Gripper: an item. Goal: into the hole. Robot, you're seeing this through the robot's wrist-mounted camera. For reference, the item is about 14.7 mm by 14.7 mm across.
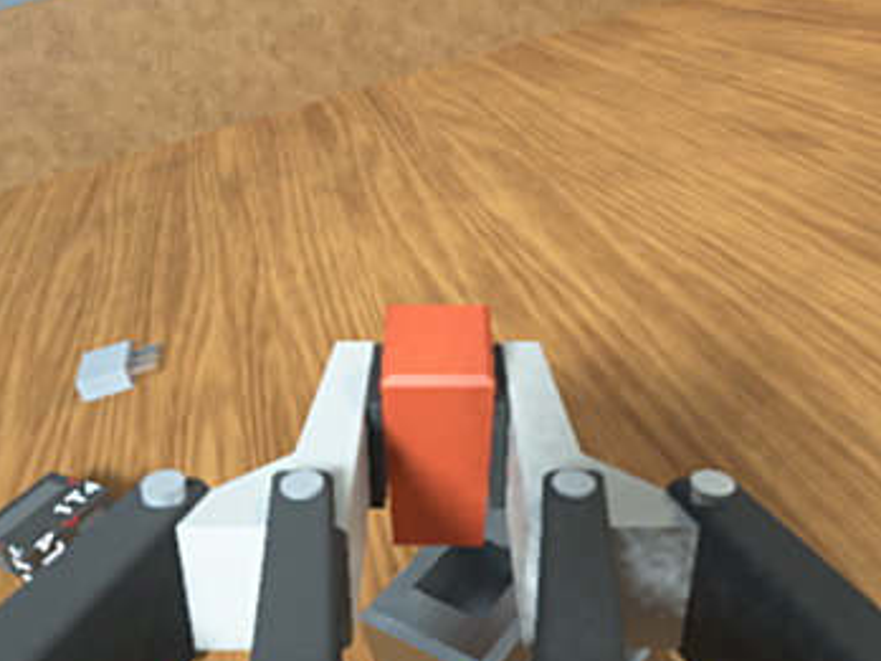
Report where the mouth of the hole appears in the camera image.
[471, 571]

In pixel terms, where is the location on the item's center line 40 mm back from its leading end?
[437, 352]

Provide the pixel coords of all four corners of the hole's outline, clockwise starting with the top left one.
[462, 529], [532, 555], [481, 618], [410, 586]

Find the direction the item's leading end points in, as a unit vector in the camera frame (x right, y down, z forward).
[0.00, 0.70, 0.72]

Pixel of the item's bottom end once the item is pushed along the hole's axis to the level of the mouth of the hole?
[454, 568]

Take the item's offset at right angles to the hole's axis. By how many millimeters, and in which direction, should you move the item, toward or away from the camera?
1.8 mm toward the camera

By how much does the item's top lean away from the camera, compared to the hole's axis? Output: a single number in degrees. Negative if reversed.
-20

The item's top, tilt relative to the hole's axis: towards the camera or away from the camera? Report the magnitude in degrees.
Towards, 20°

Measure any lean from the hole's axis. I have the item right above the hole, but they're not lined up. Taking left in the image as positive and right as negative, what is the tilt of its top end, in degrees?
-9°

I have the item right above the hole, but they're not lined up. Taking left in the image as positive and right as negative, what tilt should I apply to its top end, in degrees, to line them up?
9°
